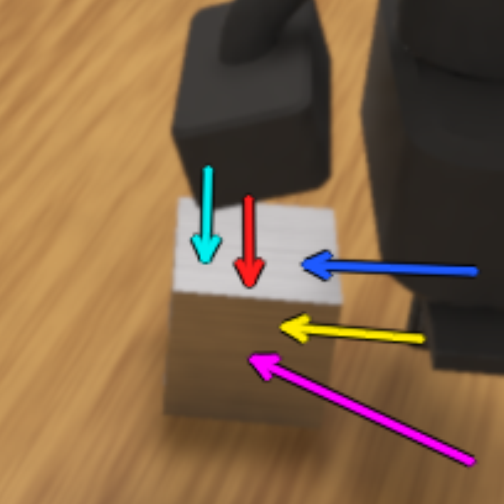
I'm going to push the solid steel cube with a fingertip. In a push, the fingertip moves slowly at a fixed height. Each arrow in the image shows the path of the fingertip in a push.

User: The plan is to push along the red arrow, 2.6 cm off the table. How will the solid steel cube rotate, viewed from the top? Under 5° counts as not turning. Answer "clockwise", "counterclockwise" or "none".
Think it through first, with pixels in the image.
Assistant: The push goes from (248, 198) to (249, 282).
In the image, it goes mostly down.
The center of mass is at (248, 311). Projected to the push's height, it's at (249, 305).
The push's line passes through the center of mass.
Pushing down, through the center of mass, slides it with almost no turn.
Answer: none
